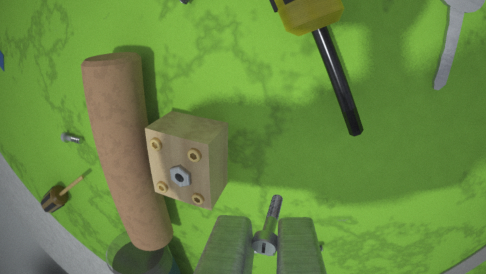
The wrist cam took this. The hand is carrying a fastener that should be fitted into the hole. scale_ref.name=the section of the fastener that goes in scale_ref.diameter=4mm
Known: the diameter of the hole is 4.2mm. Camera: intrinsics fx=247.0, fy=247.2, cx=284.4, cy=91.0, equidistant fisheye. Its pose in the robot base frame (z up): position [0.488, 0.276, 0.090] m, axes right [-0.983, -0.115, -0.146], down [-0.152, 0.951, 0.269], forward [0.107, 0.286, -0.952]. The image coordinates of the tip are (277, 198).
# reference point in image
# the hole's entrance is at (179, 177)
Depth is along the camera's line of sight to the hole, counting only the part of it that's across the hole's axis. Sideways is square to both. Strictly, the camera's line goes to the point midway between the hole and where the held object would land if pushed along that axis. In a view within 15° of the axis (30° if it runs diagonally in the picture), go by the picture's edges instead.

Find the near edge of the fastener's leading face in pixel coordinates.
(280, 194)
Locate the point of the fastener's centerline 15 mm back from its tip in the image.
(269, 228)
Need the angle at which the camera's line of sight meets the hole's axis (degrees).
48
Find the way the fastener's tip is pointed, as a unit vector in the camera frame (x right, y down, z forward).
[0.15, -0.27, 0.95]
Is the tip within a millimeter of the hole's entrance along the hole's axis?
Yes
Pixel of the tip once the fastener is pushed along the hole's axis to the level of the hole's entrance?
(277, 198)
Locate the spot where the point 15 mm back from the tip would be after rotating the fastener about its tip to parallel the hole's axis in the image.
(269, 228)
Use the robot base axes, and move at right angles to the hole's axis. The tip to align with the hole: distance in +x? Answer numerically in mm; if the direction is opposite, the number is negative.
39.2
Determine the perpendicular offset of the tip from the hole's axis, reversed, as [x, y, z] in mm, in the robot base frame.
[39.2, 2.2, 0.0]
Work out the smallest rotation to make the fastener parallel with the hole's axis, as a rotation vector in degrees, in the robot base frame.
[0, 0, 0]
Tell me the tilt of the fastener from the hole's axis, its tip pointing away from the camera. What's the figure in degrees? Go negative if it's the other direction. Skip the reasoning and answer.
0
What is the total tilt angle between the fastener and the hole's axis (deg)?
0
